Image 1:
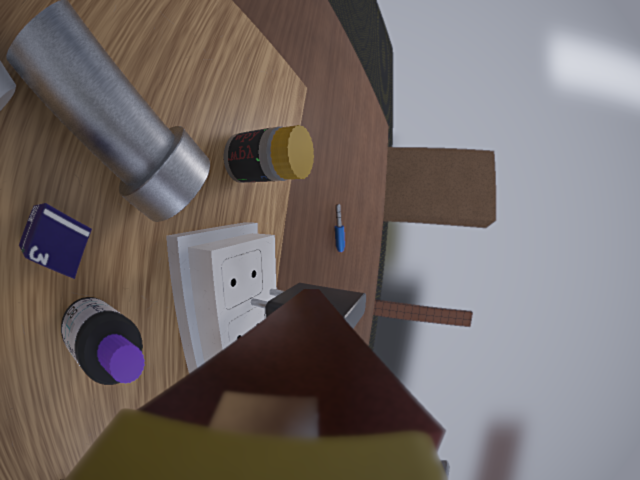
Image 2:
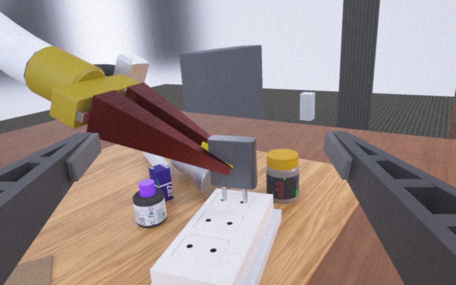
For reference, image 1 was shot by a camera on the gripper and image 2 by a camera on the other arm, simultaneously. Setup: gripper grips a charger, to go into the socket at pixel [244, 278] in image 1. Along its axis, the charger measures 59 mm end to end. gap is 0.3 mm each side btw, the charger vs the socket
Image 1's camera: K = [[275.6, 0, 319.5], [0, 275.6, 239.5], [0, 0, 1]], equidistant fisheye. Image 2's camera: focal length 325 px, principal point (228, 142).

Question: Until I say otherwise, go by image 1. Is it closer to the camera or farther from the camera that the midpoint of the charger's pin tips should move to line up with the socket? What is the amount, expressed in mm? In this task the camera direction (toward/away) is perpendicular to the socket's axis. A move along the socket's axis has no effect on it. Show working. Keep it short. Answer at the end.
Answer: Image 1: tip at (261, 296), socket at (244, 278)
Image 2: tip at (235, 201), socket at (232, 201)
Let g be the gap along the axis, d the offset away from image 1's camera, and s the offset downward in image 1
s ≈ 8.4 mm
In image 1 it looks 12.6 mm out along the axis: 0.78 g + 0.62 d - 0.02 s = 12.6
In image 2 it looks -0.2 mm out along the axis: 0.88 g - 0.34 d - 0.34 s = -0.2
Solving: g = 7.4 mm, d = 11.3 mm
So: Closer, 11.3 mm
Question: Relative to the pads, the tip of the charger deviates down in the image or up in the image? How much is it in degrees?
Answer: Up, 1 degree
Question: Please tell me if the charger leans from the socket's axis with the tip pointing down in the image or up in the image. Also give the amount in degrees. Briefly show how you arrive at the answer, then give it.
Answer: Tip at (261, 296)
50 mm back along its center line: (340, 312)
If it were straight, that would be at (340, 312)
The difference has a component of 0.8 px down in the image
At about 1.89 px/mm, that's 0.8 / 1.89 = 0.4 mm
Its rear end leans asin(0.4 / 50) = 0° that way
So: 0 degrees
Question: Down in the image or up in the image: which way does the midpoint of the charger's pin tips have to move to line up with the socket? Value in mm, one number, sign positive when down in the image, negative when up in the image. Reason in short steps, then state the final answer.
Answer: Tip at (261, 296), socket at (244, 278)
Gap along the axis ≈ 7.4 mm
Pushed straight in, it lands at (252, 294)
Its miss has a component of 13.9 px down in the image
Scale that way ≈ 1.65 px/mm
Offset = 13.9 / 1.65 = 8.4 mm
So: -8.4
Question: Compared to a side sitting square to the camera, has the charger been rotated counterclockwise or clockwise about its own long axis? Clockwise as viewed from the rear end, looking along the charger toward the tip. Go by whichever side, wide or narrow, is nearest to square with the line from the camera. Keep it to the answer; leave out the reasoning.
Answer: Counterclockwise
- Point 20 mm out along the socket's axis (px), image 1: (272, 283)
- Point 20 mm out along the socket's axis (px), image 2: (231, 181)
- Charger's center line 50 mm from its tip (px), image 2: (231, 148)
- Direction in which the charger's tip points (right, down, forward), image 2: [0.06, 0.94, 0.33]
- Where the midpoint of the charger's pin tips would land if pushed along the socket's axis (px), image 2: (235, 208)
